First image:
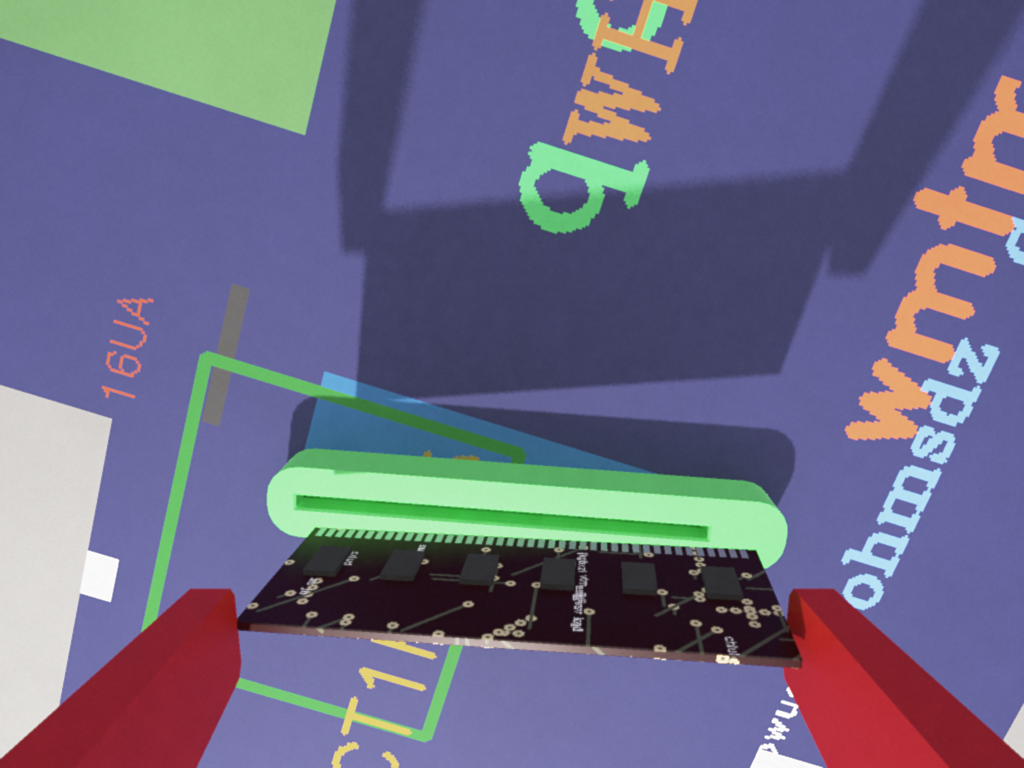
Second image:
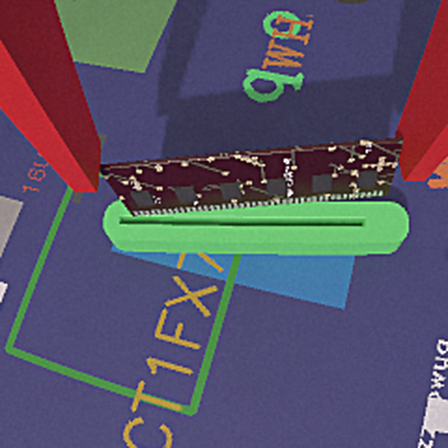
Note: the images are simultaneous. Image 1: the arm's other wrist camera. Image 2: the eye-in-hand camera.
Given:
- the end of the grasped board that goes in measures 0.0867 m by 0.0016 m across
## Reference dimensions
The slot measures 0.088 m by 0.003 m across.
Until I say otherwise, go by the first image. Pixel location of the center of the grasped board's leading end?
(528, 541)
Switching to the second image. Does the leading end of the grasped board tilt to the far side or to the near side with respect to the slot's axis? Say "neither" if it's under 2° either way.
neither
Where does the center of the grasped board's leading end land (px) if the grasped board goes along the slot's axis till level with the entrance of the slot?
(258, 218)
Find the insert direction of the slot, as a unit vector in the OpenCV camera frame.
[0.05, 0.45, 0.89]
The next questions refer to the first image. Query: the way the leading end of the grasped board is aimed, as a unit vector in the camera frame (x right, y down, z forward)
[0.12, -0.24, 0.96]
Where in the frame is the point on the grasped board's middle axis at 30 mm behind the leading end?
(510, 624)
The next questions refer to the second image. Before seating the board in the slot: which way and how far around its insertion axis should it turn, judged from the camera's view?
clockwise 4°
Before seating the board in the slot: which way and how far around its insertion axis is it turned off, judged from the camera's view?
counterclockwise 4°
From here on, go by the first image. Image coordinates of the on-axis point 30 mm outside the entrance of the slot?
(492, 588)
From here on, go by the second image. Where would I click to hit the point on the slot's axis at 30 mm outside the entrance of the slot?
(238, 183)
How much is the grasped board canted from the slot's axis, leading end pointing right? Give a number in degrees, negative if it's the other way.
+4
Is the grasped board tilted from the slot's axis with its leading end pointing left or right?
right
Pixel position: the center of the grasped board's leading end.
(258, 204)
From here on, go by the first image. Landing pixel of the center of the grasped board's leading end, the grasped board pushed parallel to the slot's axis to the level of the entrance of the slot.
(529, 515)
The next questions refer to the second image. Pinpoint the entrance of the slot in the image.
(241, 221)
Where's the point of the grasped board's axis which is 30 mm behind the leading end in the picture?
(250, 162)
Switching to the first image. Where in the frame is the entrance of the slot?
(501, 517)
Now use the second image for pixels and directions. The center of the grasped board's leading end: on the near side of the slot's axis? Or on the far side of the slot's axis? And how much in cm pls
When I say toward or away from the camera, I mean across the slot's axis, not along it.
far side, 0.07 cm
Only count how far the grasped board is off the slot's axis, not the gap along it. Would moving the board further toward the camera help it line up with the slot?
Yes
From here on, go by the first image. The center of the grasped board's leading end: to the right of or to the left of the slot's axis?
right
